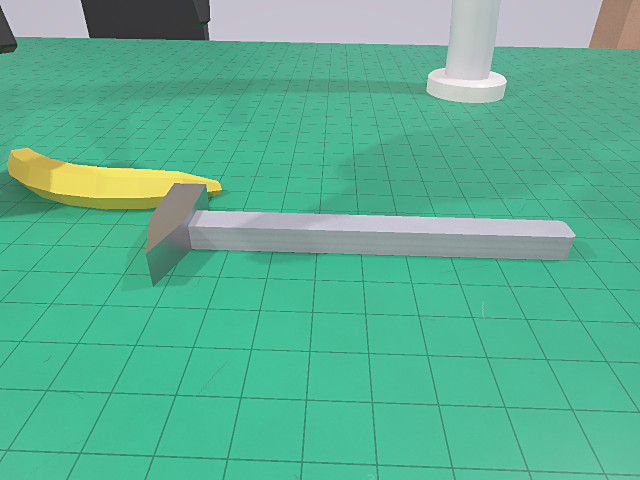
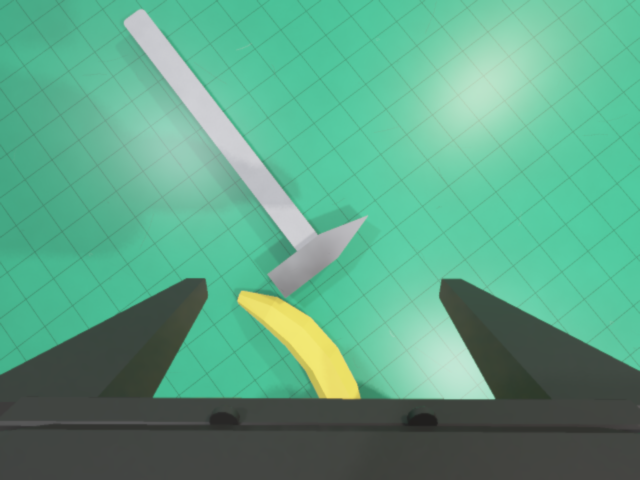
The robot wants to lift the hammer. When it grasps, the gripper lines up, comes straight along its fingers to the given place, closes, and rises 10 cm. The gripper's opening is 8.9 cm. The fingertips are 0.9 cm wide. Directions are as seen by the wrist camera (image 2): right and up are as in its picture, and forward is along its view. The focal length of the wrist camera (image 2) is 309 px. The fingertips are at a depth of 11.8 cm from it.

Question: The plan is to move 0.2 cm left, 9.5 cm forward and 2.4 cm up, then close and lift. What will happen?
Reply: It slips out of the fingers as they lift.
